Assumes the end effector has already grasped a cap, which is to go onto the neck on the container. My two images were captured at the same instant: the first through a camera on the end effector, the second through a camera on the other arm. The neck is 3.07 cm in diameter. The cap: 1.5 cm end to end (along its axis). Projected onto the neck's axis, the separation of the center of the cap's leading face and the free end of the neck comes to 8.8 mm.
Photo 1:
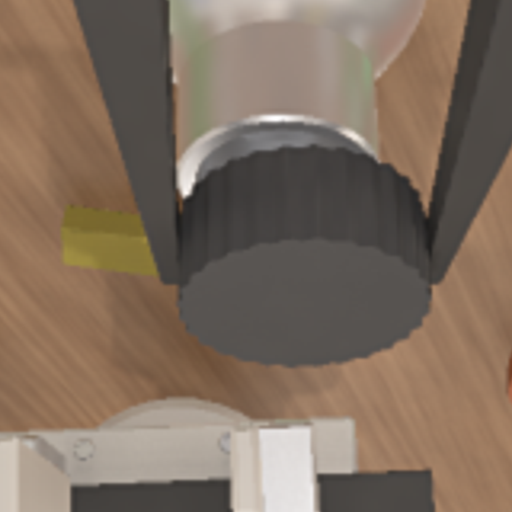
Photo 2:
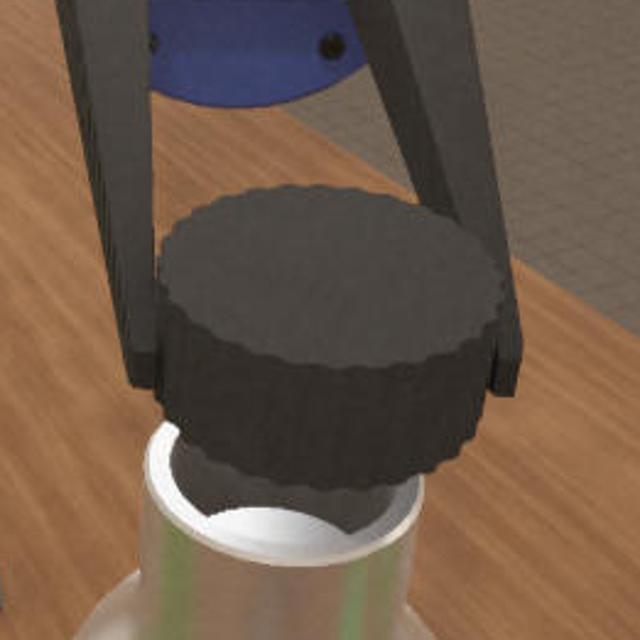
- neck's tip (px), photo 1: (278, 181)
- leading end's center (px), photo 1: (301, 219)
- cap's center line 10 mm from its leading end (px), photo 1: (303, 277)
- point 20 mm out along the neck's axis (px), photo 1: (281, 296)
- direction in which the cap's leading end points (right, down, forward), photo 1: [0.00, -0.87, 0.50]
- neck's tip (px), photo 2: (283, 465)
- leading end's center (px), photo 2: (315, 384)
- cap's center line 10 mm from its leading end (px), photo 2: (323, 307)
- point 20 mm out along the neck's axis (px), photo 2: (298, 314)
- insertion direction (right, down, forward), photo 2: [-0.01, 0.83, 0.55]
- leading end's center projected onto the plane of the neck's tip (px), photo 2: (308, 448)
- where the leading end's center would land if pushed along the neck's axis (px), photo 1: (299, 169)

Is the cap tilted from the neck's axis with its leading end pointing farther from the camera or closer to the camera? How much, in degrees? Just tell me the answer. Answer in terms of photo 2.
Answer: 0.0°

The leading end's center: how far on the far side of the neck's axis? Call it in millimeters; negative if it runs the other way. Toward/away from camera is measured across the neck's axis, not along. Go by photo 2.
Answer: 3.5

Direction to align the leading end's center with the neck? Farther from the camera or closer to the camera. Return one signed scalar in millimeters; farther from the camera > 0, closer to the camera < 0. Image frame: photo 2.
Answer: -3.5
